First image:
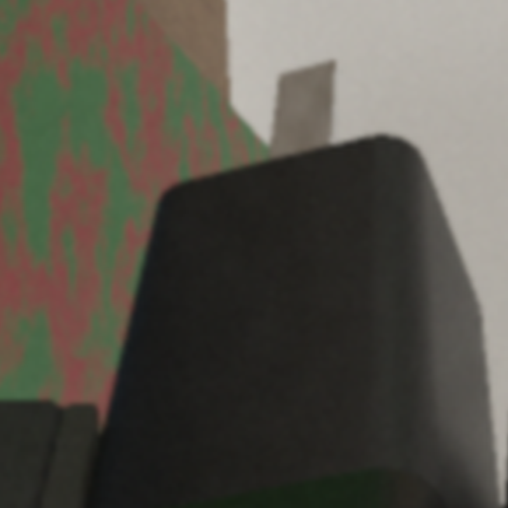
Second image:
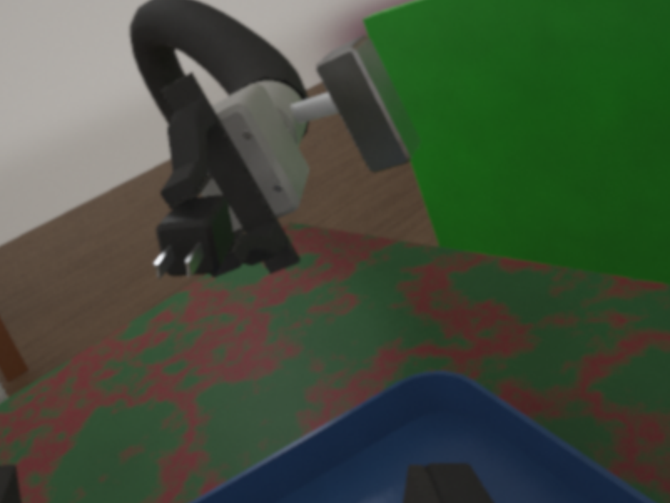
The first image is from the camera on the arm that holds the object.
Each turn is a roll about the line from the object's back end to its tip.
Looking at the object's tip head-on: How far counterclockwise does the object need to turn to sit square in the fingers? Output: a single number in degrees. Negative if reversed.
19

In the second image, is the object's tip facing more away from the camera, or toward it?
toward
